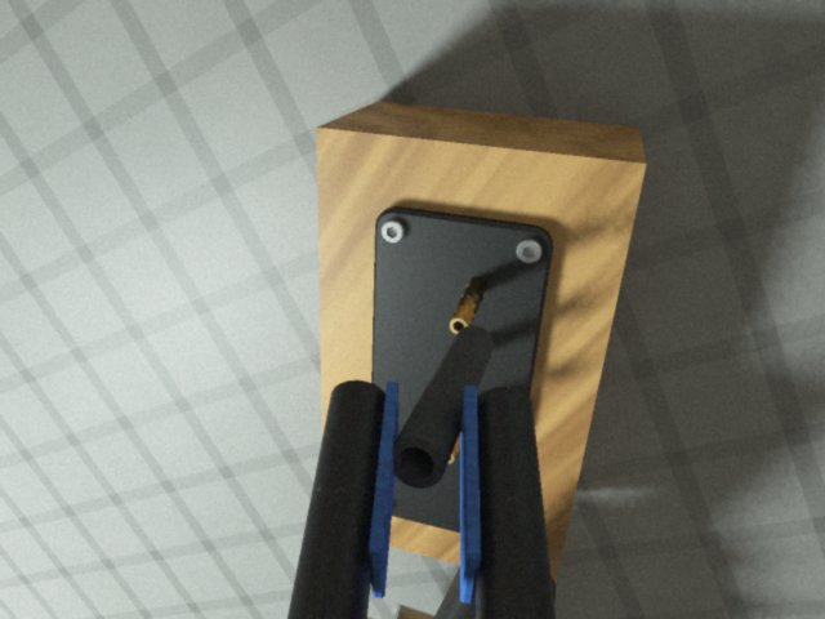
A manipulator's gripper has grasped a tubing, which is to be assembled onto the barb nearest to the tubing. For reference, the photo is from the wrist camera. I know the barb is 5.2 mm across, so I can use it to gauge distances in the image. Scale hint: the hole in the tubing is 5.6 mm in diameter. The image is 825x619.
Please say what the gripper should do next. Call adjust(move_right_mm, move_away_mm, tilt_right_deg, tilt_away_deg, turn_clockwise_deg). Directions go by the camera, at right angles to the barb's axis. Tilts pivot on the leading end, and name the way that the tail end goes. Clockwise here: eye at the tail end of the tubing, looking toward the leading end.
adjust(-4.8, -0.4, 2, 5, 0)
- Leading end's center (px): (474, 343)
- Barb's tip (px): (458, 326)
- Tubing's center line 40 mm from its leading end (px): (428, 437)
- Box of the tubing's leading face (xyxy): [454, 324, 494, 362]
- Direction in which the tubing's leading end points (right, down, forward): [0.27, -0.33, 0.90]
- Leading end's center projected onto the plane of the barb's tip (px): (477, 336)
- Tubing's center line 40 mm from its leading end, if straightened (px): (428, 456)
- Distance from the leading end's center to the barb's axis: 4.8 mm
